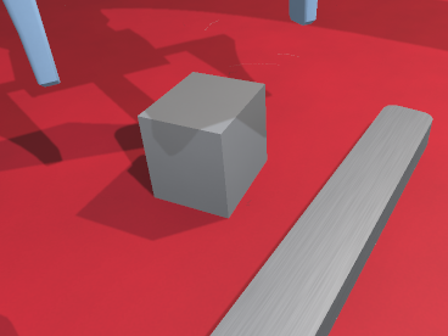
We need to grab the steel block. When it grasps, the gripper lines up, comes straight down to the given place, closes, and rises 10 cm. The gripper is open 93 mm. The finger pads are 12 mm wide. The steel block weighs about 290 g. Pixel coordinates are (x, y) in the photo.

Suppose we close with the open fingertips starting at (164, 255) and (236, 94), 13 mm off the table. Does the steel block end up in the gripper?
Yes.
